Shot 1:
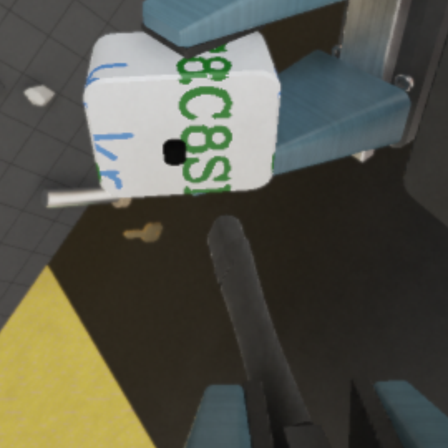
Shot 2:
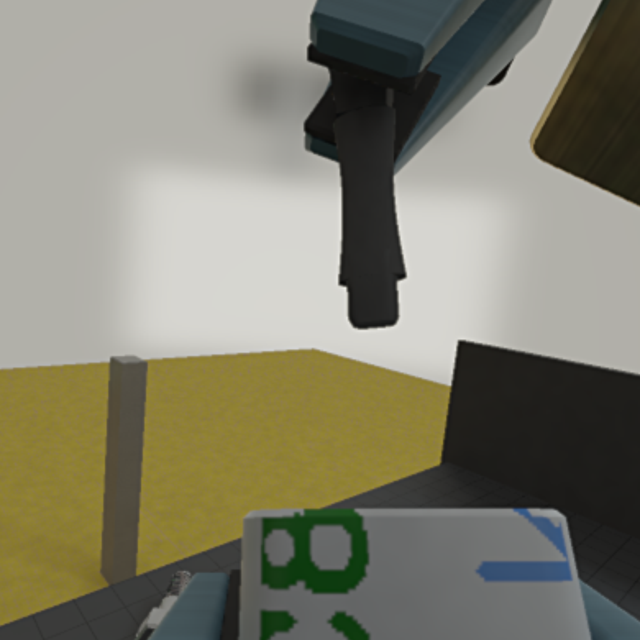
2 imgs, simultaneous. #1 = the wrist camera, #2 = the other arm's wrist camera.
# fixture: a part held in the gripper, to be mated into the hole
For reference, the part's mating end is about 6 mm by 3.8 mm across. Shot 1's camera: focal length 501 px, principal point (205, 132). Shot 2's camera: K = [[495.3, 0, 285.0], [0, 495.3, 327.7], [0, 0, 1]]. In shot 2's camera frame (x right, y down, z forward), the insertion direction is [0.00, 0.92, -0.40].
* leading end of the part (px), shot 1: (222, 227)
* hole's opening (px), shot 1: (174, 152)
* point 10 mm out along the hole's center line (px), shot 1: (176, 191)
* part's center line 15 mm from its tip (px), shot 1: (250, 320)
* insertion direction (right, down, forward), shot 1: [-0.08, -0.61, 0.79]
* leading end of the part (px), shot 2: (373, 325)
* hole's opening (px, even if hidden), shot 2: (351, 519)
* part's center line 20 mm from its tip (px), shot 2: (366, 174)
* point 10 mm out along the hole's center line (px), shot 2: (347, 429)
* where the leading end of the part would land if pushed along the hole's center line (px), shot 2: (388, 516)
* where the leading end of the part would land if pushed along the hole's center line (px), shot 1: (210, 137)

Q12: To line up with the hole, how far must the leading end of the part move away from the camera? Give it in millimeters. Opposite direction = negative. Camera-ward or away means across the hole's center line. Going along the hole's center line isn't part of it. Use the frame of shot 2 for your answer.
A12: 5.9

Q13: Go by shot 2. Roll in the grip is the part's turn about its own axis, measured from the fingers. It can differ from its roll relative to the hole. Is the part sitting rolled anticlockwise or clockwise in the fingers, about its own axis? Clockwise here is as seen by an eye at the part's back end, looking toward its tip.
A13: clockwise

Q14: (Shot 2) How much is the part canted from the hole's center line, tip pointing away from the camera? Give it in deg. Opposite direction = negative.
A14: 7

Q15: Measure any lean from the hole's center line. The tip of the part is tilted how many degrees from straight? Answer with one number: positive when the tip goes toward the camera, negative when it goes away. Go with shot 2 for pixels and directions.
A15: -7°

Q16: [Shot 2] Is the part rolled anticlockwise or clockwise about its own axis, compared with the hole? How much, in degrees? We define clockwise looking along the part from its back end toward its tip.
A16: 21° clockwise

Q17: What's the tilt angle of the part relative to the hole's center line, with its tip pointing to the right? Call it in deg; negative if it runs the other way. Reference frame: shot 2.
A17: -1

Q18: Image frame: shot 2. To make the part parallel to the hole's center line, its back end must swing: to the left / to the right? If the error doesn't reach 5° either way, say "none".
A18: none

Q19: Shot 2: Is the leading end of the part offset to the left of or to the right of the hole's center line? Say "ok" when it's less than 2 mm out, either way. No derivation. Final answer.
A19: right

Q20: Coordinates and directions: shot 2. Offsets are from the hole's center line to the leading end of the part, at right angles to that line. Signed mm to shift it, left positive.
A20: 3.9 mm
